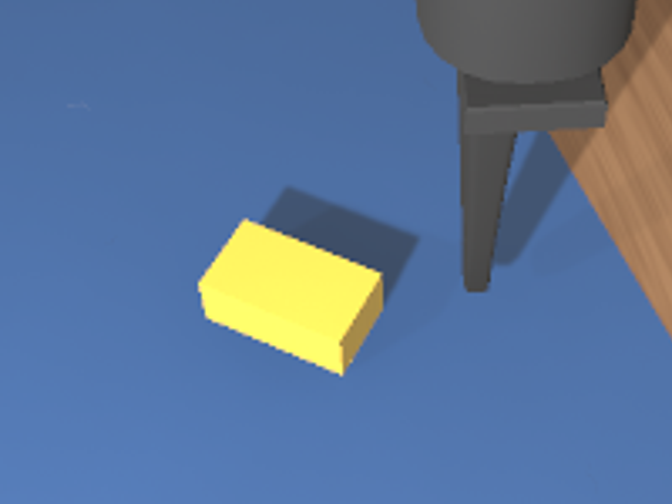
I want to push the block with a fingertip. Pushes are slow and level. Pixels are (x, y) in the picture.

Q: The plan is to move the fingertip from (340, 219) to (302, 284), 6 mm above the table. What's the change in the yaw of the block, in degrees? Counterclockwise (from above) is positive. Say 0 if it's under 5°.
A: 0
